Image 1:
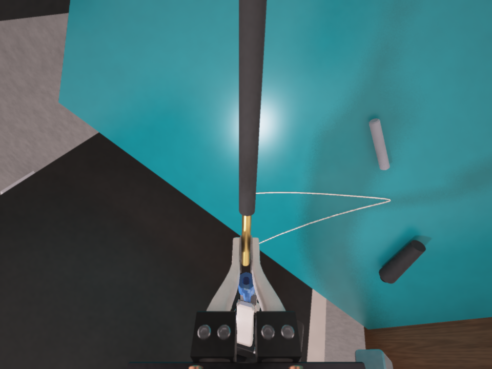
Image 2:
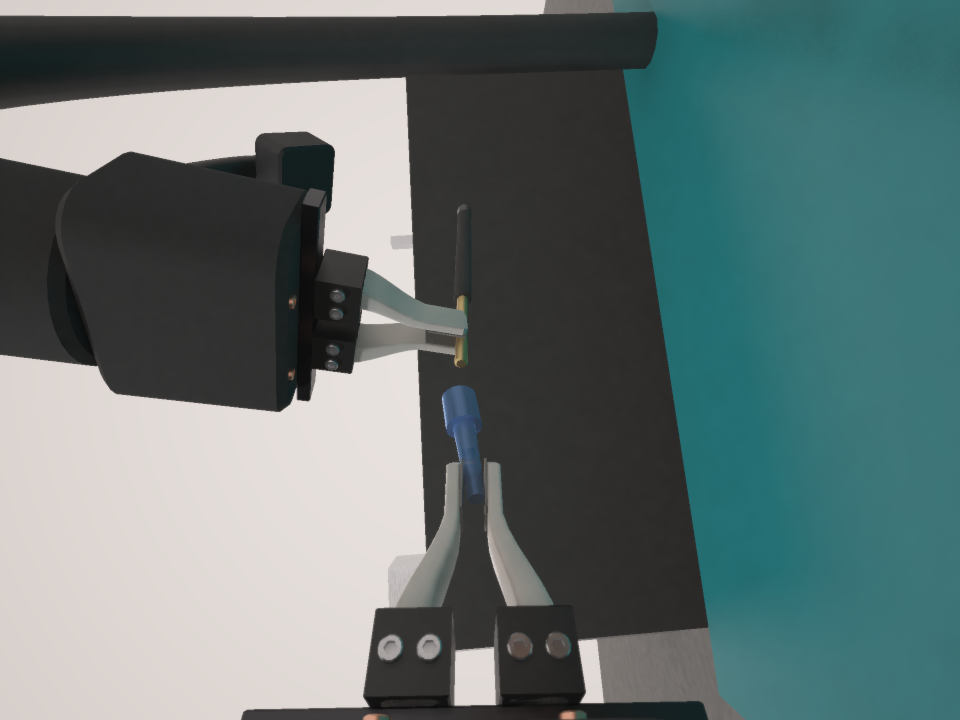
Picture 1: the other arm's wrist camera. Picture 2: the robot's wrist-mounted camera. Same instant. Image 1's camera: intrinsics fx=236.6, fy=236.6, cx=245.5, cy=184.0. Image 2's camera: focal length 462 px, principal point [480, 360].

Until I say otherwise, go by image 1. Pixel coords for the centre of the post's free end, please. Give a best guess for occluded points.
[245, 263]
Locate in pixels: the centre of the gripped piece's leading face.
[246, 280]
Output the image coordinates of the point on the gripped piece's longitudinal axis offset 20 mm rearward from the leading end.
[246, 291]
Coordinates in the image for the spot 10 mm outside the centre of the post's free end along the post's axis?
[245, 271]
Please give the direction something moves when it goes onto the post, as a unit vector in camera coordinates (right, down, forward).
[0.02, -0.79, -0.61]
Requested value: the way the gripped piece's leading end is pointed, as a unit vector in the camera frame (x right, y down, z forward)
[-0.02, -0.70, -0.71]
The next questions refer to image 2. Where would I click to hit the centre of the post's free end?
[461, 363]
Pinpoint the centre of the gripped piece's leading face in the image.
[458, 397]
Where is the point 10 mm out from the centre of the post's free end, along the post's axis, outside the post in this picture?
[460, 380]
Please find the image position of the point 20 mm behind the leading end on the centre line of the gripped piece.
[466, 439]
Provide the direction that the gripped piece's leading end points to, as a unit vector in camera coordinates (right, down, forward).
[-0.16, -0.64, 0.75]
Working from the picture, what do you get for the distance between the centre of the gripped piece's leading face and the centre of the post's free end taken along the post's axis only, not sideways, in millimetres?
20.0
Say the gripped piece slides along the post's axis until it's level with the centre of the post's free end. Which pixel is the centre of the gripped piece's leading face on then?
[459, 361]
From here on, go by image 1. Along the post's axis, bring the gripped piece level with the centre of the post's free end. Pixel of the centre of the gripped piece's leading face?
[246, 264]
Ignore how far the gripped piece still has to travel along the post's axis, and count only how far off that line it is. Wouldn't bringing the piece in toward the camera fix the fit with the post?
No
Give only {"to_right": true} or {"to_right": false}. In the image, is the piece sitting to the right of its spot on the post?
{"to_right": true}
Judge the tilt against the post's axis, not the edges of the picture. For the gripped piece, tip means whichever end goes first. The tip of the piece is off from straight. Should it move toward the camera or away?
away
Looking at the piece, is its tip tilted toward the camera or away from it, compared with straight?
toward
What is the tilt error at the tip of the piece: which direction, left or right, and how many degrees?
Left, 2°
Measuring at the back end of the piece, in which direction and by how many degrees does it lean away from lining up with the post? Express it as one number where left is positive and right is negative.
-2°
